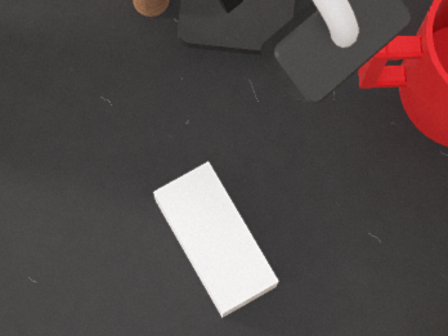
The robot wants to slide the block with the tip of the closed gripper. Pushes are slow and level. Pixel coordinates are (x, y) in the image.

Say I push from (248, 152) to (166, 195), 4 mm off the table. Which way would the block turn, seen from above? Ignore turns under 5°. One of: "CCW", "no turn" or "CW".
CCW
